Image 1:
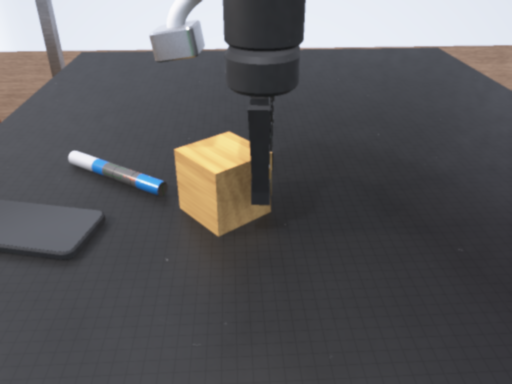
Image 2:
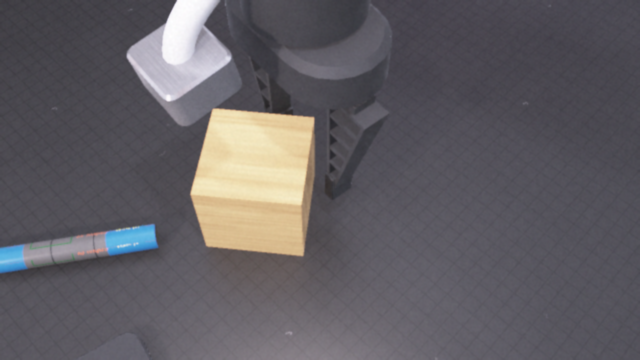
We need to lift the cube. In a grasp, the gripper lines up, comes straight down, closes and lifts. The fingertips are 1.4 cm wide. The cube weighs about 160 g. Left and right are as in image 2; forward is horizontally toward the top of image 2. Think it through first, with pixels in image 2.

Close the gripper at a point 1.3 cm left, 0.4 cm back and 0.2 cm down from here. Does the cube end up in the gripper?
Open fingertips: (266, 140) and (314, 191)
Their height above the table: 2.9 cm
Way in: a finger hits the cube at (305, 167).
Answer: No
